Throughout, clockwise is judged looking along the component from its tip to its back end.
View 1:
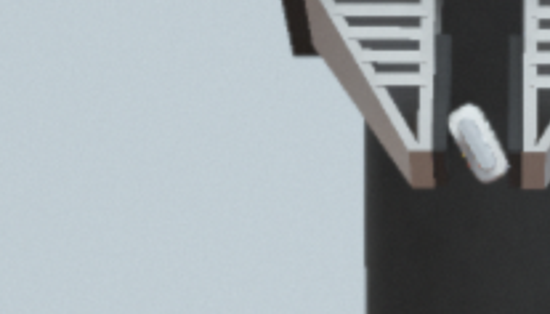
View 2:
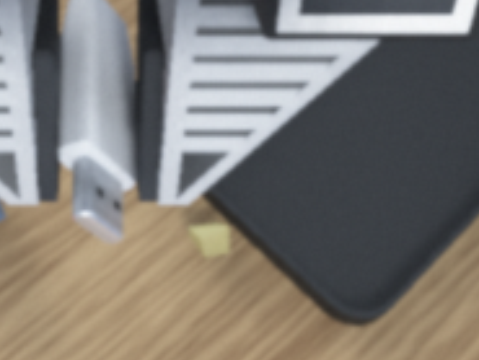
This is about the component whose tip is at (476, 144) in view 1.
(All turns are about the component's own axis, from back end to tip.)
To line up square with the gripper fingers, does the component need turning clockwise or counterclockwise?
Clockwise
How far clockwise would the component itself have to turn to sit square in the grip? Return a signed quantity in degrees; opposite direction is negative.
30.5
